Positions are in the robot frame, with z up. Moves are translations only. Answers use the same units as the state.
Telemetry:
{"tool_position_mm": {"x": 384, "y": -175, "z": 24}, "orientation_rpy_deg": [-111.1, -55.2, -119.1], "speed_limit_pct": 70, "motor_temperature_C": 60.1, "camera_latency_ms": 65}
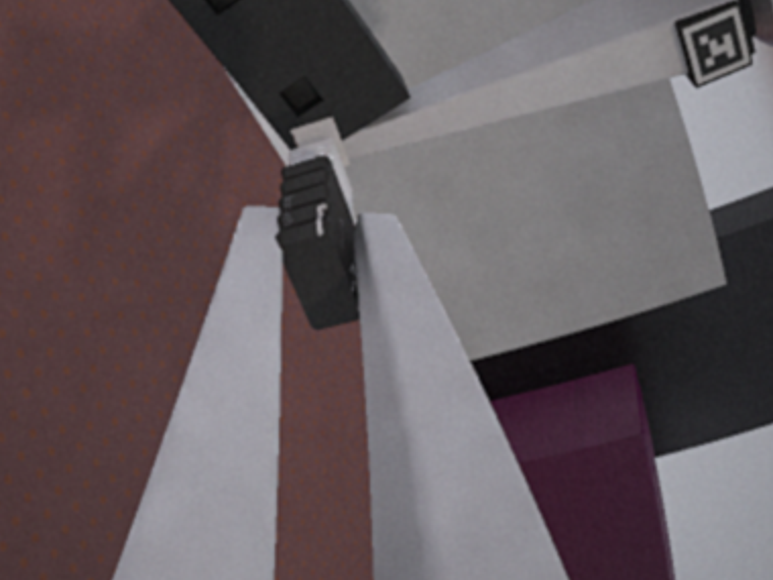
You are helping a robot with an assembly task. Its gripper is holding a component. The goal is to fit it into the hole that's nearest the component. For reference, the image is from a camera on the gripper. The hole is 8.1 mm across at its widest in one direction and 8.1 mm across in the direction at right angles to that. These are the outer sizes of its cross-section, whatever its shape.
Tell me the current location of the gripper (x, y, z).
{"x": 384, "y": -175, "z": 24}
